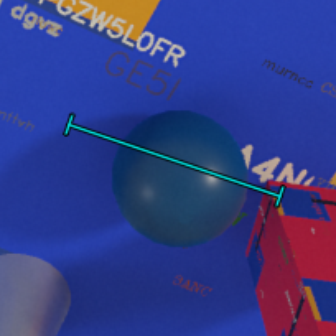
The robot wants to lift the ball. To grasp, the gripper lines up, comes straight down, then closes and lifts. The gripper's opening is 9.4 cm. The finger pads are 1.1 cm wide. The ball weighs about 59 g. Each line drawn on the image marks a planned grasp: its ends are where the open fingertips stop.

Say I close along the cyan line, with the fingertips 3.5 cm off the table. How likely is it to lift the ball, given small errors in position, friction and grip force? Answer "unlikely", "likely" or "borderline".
likely
